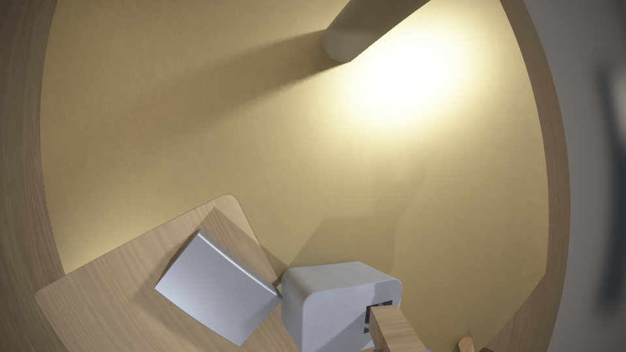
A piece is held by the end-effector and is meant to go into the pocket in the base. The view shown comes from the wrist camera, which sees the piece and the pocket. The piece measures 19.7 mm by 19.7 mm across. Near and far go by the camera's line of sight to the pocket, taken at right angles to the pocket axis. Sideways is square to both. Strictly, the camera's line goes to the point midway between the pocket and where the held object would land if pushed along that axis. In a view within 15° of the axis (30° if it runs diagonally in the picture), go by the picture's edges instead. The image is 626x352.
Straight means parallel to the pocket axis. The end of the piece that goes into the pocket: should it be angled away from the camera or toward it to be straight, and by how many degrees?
Toward the camera, 15°

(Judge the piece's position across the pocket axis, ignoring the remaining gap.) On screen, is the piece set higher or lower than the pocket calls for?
higher

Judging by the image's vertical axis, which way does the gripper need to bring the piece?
Down

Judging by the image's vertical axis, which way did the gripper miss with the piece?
Up

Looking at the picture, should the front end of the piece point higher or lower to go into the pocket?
lower

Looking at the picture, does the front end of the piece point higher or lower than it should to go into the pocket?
higher

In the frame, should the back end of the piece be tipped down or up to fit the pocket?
up
